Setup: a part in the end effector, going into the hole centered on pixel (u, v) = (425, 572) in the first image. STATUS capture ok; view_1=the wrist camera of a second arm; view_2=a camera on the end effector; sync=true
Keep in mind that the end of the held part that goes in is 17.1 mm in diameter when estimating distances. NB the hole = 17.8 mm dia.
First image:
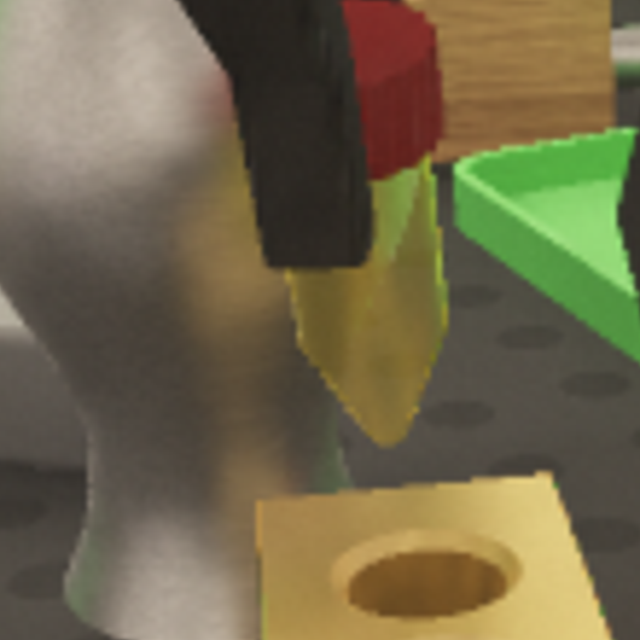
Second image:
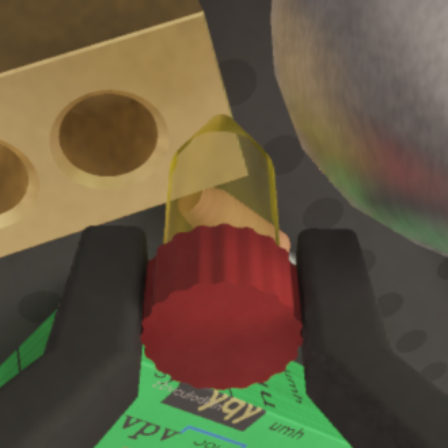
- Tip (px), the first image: (387, 434)
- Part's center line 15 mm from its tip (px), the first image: (373, 329)
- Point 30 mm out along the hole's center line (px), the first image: (410, 317)
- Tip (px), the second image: (222, 124)
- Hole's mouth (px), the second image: (110, 142)
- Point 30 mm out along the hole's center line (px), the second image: (139, 250)
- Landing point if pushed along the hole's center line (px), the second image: (211, 99)
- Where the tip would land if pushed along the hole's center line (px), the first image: (391, 497)
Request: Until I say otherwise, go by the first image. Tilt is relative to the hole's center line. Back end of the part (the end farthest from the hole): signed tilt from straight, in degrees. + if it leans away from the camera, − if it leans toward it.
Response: -13°
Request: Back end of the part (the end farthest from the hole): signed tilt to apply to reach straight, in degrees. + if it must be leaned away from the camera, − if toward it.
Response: 13°
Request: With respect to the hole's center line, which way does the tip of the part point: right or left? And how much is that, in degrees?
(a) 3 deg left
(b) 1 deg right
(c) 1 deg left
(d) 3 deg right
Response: d
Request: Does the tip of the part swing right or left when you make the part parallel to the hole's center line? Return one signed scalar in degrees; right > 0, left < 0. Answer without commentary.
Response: -3
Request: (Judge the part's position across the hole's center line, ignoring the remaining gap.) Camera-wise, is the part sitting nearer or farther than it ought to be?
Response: farther
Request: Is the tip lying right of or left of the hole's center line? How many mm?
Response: 3 mm left
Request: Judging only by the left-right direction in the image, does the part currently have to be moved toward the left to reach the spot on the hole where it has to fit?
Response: No
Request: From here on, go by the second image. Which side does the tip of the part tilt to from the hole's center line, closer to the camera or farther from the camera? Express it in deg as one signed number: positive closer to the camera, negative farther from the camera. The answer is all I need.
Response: -4
